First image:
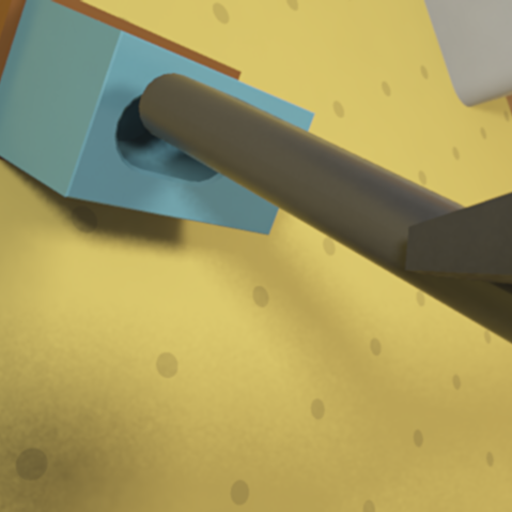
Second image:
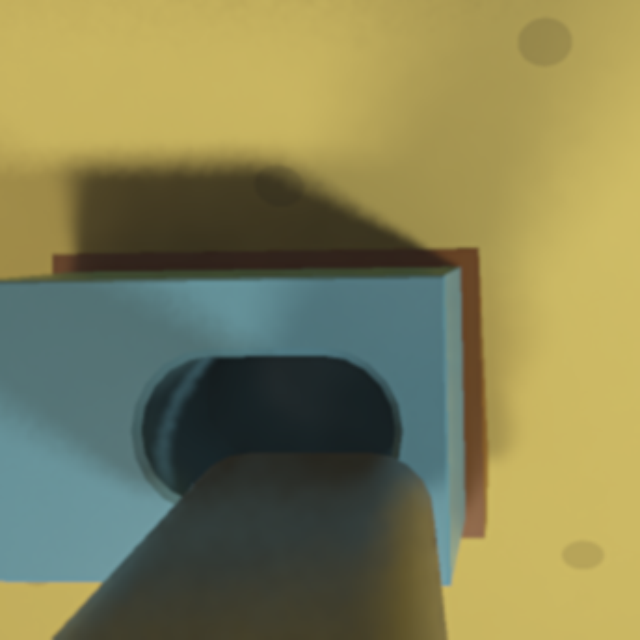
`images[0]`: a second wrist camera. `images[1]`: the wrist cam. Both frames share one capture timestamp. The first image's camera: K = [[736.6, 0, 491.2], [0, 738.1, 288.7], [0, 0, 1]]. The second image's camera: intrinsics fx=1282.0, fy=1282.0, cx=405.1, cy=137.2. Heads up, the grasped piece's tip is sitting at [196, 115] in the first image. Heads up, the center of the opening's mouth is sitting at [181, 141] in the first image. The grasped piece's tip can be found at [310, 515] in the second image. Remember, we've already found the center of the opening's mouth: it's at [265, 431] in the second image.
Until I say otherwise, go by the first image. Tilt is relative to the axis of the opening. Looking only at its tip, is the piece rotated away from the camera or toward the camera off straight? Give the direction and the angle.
Away from the camera, 5.2°
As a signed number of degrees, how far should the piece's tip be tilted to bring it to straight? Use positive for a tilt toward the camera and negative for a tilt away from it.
+5.2°
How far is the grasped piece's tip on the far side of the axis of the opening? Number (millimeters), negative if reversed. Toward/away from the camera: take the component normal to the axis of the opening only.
-7.6
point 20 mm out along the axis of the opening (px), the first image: [240, 171]
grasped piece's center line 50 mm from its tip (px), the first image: [357, 200]
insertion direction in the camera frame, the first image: [-0.80, -0.40, 0.44]
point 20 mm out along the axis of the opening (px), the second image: [224, 462]
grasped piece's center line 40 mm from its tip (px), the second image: [270, 627]
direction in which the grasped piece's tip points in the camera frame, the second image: [0.00, 0.09, 1.00]
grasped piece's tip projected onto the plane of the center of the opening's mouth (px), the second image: [326, 495]
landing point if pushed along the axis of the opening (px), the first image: [166, 101]
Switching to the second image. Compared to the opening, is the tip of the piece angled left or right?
Left.
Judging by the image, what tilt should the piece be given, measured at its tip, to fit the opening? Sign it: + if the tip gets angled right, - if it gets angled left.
5.3°
